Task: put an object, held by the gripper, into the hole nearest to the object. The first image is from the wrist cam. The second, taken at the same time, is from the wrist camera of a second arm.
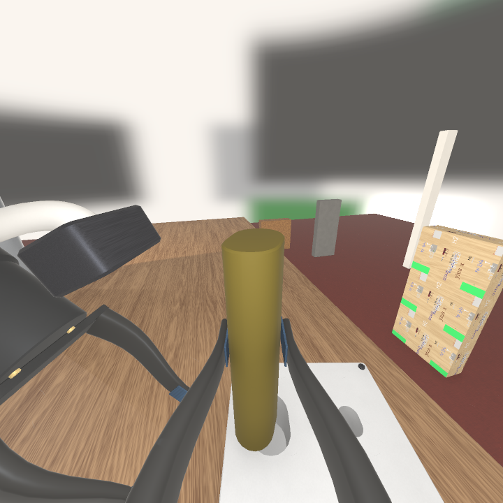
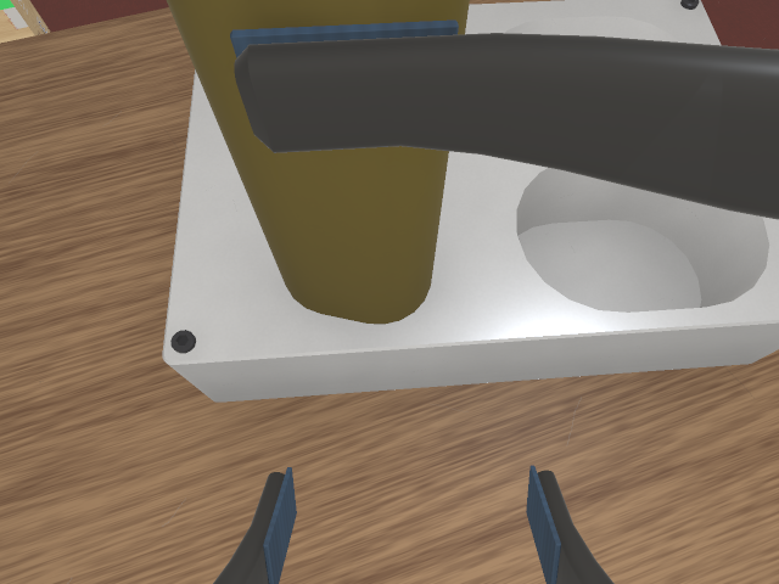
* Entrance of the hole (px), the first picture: (268, 420)
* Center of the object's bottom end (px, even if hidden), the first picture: (256, 419)
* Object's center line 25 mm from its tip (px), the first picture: (256, 396)
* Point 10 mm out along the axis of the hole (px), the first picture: (269, 411)
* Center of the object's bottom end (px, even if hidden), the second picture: (357, 272)
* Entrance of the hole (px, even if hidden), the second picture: (357, 244)
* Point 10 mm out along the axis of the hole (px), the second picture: (355, 224)
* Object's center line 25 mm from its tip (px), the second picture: (350, 220)
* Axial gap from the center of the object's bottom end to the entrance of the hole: 0.8 mm
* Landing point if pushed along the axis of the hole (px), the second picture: (357, 273)
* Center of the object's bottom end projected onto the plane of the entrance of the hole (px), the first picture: (256, 419)
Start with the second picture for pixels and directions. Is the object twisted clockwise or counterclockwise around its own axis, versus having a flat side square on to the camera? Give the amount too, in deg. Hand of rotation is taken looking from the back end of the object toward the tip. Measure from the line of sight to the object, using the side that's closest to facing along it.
21.3° clockwise
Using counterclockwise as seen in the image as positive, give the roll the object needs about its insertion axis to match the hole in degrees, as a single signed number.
16.9
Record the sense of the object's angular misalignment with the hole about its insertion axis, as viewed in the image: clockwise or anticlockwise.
clockwise
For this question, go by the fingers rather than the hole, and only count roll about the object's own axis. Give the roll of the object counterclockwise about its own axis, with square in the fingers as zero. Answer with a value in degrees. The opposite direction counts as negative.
-16.9
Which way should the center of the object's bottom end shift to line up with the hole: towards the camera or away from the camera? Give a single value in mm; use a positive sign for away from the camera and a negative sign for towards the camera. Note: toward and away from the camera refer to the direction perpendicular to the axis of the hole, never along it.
+9.1
